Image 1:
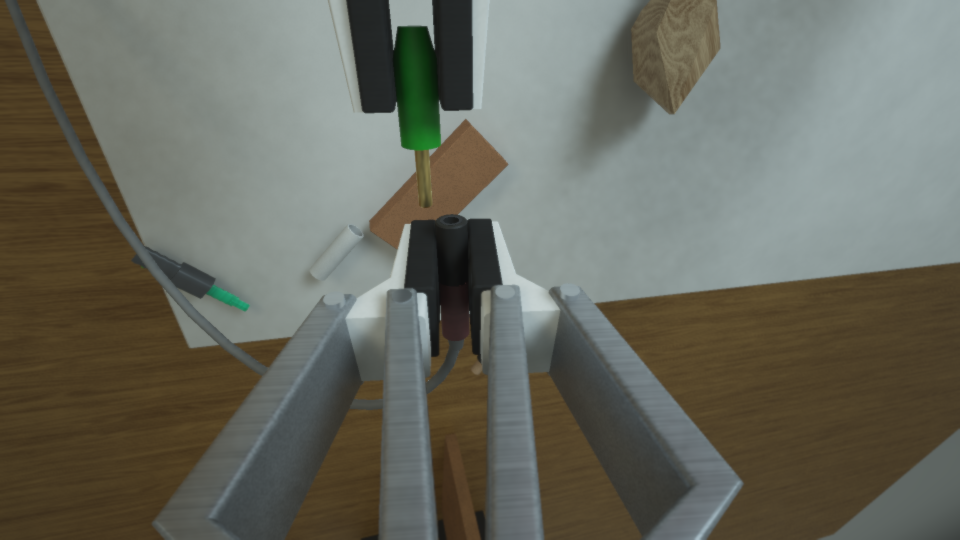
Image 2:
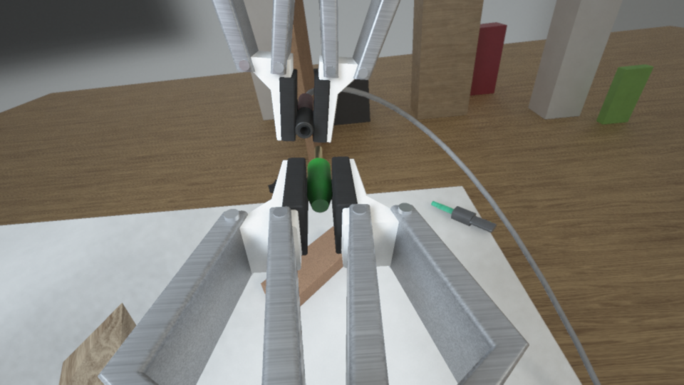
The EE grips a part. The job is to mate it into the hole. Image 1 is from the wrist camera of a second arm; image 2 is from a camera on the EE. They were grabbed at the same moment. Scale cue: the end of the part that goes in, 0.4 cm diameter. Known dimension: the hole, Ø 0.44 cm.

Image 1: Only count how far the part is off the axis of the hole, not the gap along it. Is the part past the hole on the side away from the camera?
Yes
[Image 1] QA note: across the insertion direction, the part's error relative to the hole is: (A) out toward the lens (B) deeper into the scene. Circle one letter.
B
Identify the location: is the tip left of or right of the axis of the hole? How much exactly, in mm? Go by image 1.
6.9 mm left
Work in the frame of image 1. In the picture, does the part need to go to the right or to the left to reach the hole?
It needs to go to the right.
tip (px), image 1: (425, 206)
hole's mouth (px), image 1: (451, 220)
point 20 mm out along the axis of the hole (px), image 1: (448, 147)
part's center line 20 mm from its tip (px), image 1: (420, 137)
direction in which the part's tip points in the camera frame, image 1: [0.00, 0.85, 0.53]
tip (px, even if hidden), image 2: (318, 148)
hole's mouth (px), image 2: (304, 130)
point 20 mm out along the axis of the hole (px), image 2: (303, 151)
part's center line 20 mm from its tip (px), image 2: (319, 170)
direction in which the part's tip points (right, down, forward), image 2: [-0.08, -0.62, 0.78]
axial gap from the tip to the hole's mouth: 0.3 mm
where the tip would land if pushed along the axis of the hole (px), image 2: (318, 148)
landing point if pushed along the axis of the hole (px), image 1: (425, 207)
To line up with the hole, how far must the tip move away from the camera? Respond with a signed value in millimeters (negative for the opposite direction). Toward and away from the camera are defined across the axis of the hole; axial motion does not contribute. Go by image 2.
-9.7
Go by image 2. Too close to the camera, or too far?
Too far.
